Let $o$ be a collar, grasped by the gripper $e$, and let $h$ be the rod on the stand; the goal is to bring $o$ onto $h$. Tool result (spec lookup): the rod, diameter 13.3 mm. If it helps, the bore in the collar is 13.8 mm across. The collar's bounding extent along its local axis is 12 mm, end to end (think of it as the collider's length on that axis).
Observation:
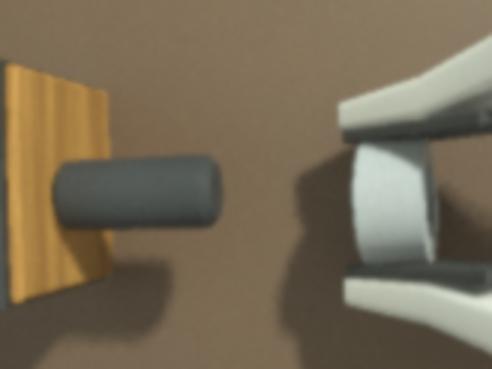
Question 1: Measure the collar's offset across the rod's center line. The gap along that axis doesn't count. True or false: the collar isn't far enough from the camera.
False
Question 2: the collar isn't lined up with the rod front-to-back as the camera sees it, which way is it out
back, away from the camera
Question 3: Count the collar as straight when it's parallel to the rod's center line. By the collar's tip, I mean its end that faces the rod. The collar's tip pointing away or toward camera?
away
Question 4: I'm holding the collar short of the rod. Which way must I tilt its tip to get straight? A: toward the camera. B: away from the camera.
A
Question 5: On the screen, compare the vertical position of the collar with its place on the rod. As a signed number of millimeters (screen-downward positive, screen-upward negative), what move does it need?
-3.2 mm
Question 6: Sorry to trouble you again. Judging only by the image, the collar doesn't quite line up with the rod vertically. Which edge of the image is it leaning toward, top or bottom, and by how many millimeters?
Bottom, 3.2 mm
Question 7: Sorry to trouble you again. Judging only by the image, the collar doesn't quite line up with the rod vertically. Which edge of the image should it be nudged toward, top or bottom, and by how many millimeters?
Top, 3.2 mm
